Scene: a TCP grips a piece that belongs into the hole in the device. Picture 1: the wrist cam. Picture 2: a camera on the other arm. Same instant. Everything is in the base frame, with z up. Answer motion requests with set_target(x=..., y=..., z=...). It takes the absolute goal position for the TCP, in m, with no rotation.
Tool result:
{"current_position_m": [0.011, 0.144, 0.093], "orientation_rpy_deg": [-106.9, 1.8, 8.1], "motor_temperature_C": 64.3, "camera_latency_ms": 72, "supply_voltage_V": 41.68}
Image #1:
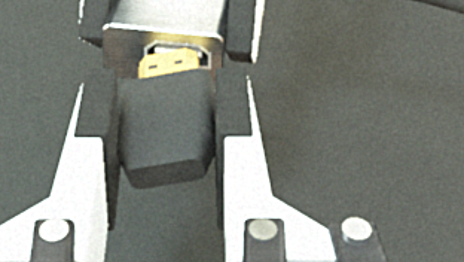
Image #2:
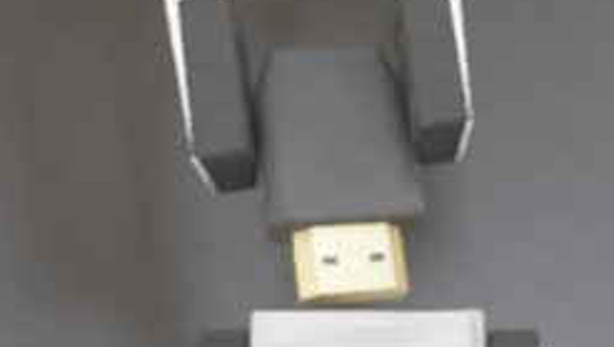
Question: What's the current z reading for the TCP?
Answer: 0.093
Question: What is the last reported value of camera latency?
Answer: 72 ms
